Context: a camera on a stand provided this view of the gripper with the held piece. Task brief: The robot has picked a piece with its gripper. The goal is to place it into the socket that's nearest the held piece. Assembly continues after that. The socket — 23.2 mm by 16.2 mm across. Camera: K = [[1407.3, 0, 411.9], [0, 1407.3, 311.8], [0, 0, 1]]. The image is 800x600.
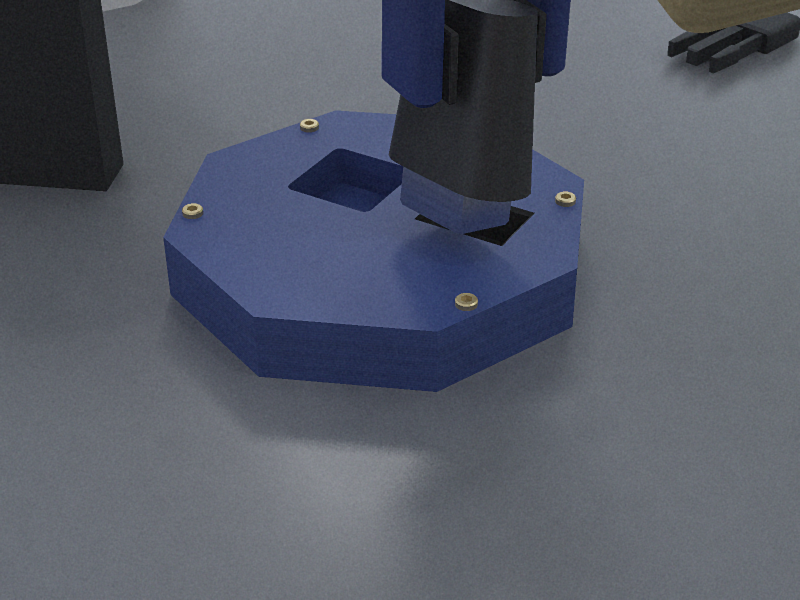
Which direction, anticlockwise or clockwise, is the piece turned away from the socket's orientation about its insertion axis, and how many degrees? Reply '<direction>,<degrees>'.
clockwise,21
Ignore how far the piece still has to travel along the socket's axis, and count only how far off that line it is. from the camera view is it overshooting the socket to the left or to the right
to the left
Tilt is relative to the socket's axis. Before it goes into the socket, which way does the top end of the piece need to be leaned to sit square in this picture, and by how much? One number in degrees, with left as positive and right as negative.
5°
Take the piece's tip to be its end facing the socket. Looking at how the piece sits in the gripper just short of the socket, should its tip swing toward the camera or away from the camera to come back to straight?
Its tip should swing 11° away from the camera.
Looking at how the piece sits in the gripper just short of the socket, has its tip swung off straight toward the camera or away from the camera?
Its tip has swung 11° toward the camera.
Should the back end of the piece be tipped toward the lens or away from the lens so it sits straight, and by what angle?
Toward the lens, 11°
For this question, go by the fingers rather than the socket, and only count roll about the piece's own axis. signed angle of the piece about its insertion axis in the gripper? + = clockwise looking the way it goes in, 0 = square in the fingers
-10°
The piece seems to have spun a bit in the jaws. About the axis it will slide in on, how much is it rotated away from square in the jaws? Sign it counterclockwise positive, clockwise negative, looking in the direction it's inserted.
10°
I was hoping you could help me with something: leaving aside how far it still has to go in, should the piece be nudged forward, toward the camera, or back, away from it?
back
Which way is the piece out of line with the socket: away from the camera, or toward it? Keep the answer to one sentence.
It is out of line toward the camera.
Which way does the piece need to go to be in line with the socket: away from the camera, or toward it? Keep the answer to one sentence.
It needs to go away from the camera.
